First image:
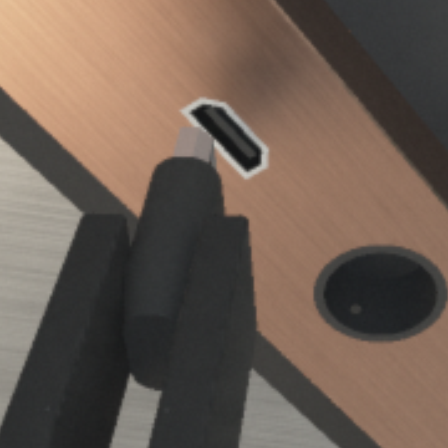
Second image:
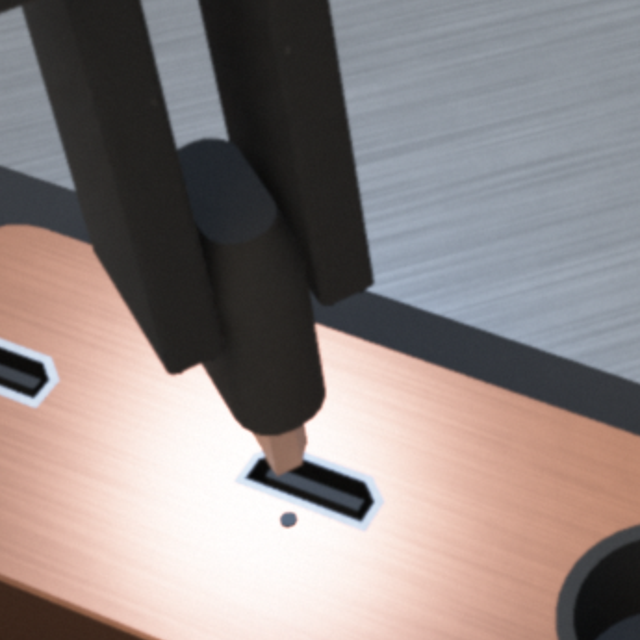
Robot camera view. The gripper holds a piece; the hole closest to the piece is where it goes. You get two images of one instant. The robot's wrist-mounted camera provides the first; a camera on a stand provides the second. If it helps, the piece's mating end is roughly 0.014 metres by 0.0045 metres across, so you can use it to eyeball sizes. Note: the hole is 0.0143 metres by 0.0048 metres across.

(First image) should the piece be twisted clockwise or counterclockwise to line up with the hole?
counterclockwise

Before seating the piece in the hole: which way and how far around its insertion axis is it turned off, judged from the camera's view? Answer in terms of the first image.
clockwise 34°

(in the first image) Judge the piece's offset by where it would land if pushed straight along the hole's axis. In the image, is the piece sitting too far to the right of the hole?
No

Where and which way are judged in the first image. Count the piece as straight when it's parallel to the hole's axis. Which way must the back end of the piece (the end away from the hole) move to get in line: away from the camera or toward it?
Toward it

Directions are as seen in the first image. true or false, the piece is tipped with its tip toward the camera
true

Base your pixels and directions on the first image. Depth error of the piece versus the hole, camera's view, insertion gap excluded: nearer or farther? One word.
nearer
